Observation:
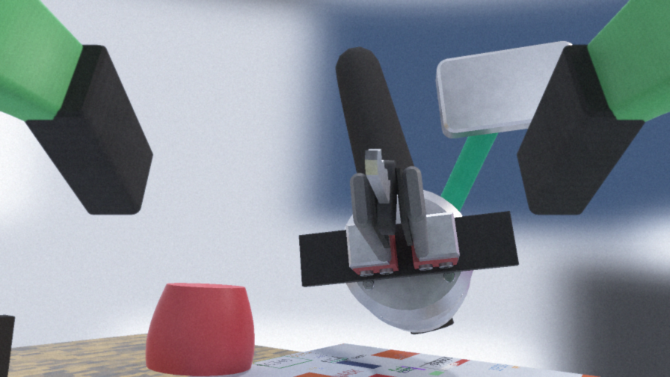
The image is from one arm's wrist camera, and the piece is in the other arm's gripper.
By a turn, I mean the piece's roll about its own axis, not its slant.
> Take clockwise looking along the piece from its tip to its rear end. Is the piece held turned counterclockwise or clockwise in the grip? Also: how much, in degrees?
Clockwise, 9 deg

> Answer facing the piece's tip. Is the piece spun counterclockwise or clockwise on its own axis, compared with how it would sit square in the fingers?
Clockwise
